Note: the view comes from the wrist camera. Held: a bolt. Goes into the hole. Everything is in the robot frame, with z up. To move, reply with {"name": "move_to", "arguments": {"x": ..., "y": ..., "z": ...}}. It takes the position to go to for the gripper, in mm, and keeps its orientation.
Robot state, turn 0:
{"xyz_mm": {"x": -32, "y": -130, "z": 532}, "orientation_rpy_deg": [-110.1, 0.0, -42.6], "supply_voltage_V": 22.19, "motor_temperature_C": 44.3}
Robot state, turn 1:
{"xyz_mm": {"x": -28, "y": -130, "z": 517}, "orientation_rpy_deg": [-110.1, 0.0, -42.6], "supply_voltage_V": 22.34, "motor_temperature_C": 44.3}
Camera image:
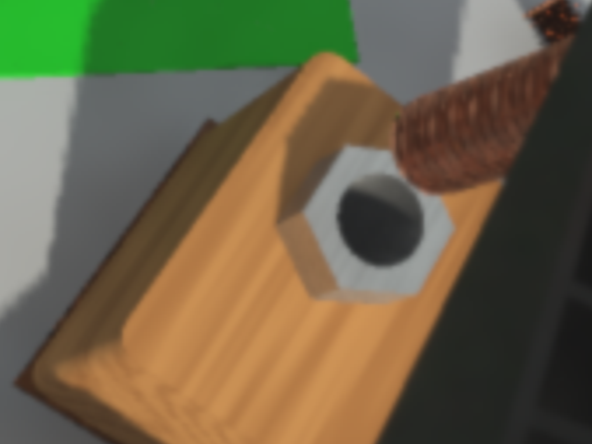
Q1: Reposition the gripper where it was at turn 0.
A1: {"name": "move_to", "arguments": {"x": -32, "y": -130, "z": 532}}
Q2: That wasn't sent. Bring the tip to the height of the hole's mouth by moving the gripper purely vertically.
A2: {"name": "move_to", "arguments": {"x": -28, "y": -130, "z": 474}}
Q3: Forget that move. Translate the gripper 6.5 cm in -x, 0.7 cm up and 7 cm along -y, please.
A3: {"name": "move_to", "arguments": {"x": -93, "y": -200, "z": 524}}
